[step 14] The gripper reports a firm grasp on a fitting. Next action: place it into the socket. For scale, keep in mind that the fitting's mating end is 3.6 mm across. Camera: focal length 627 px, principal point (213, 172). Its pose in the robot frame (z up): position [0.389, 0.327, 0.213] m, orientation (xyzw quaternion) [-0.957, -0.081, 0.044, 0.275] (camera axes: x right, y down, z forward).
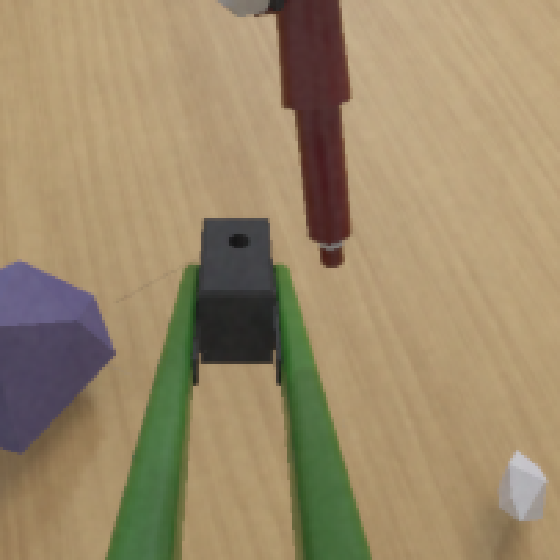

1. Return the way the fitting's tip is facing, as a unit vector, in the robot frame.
[0.23, -0.60, -0.77]

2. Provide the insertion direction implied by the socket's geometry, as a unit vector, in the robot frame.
[0.07, -0.42, -0.91]

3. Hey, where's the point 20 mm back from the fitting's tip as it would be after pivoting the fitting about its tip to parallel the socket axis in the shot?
(344, 147)

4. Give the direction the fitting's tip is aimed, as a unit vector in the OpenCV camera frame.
[0.15, 0.94, 0.31]

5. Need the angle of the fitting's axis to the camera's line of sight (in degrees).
63

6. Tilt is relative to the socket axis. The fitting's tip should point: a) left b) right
a

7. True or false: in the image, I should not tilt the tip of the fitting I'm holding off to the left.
False

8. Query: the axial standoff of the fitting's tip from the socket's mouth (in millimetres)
10.5

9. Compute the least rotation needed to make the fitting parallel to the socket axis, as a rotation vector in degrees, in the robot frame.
[13, 9, -3]

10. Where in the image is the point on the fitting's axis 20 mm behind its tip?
(320, 135)

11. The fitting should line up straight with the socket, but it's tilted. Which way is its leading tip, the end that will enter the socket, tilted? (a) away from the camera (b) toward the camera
b

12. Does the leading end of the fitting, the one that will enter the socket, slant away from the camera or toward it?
toward

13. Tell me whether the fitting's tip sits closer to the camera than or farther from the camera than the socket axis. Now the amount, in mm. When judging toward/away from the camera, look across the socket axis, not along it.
16.7 mm closer

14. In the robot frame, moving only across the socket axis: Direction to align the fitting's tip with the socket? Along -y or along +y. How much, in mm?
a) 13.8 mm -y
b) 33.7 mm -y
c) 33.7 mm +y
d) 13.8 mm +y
d

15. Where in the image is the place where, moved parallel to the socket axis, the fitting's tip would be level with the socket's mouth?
(327, 312)

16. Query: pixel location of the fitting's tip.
(332, 262)
